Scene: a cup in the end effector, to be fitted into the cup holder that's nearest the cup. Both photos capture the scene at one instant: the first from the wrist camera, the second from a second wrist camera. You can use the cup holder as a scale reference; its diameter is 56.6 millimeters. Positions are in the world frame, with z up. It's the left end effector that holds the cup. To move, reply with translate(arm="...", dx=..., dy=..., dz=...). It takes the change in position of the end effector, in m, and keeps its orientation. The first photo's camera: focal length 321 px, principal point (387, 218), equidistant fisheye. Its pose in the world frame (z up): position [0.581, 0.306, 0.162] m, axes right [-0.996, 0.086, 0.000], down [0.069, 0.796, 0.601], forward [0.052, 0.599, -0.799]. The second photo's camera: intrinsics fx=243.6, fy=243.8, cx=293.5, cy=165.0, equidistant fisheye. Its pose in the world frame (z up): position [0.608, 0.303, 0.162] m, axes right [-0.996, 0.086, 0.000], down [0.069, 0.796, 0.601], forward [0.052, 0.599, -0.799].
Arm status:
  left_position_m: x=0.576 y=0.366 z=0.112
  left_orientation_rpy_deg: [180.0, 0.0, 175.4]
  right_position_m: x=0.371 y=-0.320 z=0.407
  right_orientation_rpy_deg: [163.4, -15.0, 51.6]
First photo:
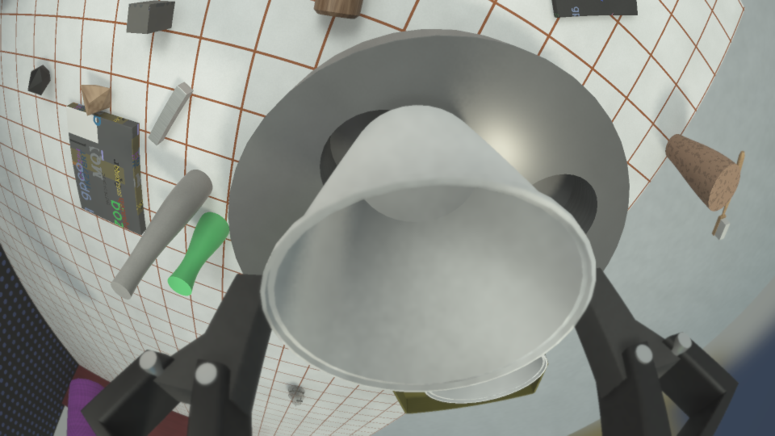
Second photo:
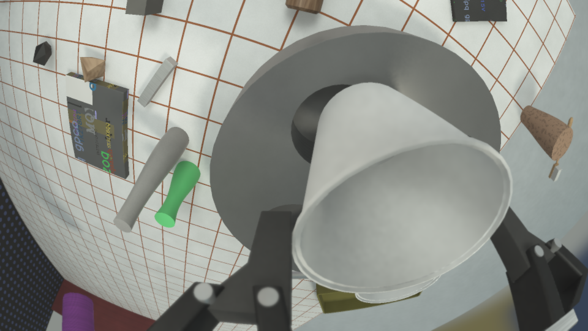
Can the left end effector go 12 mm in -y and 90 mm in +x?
translate(arm="left", dx=0.090, dy=-0.012, dz=0.000)

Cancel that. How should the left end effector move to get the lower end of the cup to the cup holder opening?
translate(arm="left", dx=0.013, dy=0.004, dz=-0.007)
